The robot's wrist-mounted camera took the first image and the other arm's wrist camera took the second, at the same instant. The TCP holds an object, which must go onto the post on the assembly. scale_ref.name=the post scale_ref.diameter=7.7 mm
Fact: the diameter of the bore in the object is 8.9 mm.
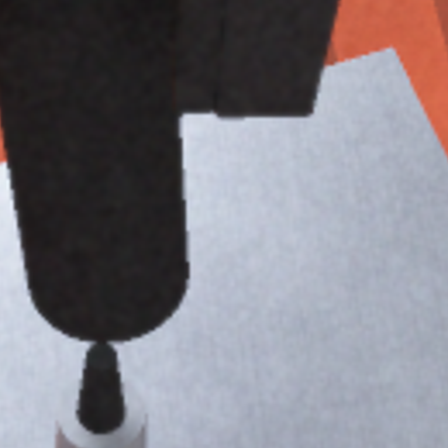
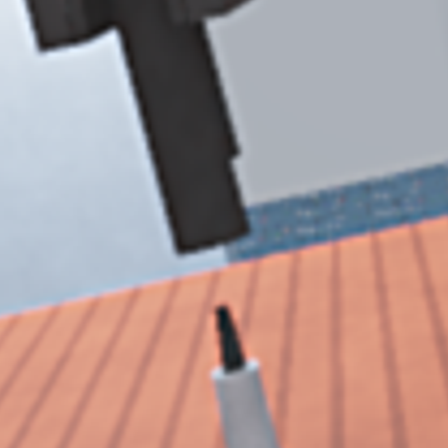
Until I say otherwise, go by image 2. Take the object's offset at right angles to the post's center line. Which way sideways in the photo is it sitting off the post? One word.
right
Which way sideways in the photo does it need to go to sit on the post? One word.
left
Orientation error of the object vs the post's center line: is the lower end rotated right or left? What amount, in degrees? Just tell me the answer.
3° right
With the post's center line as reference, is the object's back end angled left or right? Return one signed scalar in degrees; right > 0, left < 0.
-3
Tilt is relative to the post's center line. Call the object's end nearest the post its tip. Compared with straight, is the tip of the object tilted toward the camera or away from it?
The tip is tilted 5° toward the camera.
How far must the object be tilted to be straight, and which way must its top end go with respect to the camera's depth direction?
5 degrees, top end toward the camera
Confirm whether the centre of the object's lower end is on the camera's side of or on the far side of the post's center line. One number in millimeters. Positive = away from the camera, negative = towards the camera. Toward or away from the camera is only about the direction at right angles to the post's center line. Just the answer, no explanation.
1
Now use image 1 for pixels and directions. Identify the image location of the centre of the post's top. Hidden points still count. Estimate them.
(101, 355)
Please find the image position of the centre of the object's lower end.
(108, 277)
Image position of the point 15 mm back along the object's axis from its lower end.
(93, 147)
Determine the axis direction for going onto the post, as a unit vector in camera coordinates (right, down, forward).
[0.00, 0.42, 0.91]
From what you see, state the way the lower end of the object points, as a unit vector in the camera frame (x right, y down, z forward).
[0.07, 0.48, 0.88]
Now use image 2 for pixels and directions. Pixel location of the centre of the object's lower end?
(214, 243)
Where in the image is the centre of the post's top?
(221, 306)
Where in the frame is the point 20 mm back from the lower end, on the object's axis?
(178, 111)
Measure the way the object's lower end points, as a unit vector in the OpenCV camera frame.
[0.27, 0.96, -0.05]
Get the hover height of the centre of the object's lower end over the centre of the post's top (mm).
9
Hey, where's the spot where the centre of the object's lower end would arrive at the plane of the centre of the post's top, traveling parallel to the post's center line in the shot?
(226, 302)
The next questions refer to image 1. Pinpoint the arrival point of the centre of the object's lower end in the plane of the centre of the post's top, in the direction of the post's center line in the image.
(107, 336)
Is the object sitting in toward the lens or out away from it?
out
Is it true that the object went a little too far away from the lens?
Yes
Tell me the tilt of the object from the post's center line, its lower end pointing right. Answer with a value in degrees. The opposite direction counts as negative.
4
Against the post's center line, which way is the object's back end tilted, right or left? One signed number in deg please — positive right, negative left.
-4
